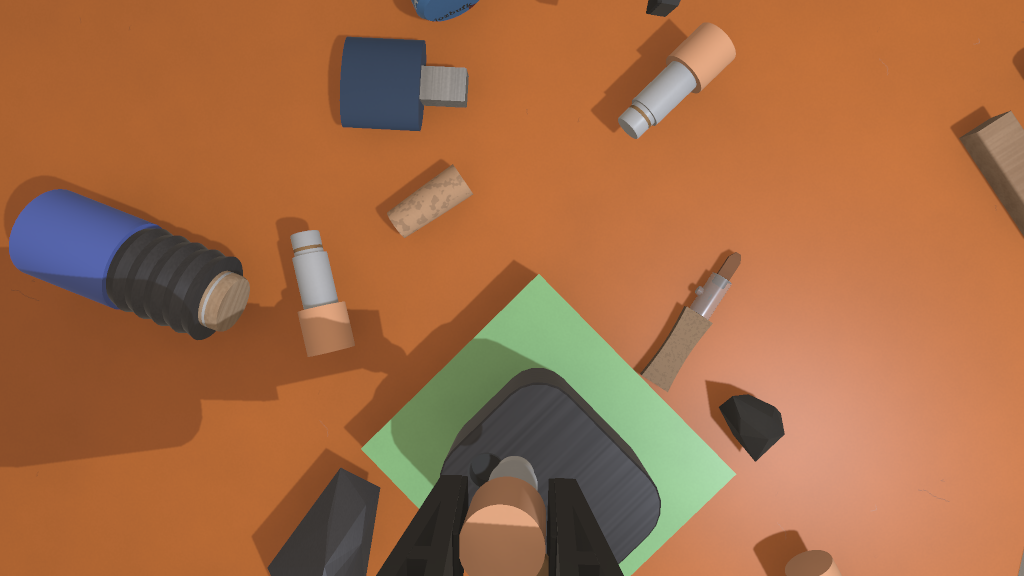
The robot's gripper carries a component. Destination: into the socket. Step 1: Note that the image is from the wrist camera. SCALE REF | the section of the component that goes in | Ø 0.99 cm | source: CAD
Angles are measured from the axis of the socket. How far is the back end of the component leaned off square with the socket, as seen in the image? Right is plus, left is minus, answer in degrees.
-1.8°

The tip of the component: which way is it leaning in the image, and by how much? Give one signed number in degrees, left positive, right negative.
-1.8°

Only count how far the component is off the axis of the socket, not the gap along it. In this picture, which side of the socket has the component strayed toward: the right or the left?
It has strayed toward the right.

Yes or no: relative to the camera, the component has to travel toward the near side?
No

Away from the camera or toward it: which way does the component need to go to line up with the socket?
away

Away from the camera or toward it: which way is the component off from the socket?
toward

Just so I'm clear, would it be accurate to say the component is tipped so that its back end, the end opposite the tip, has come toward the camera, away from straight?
No
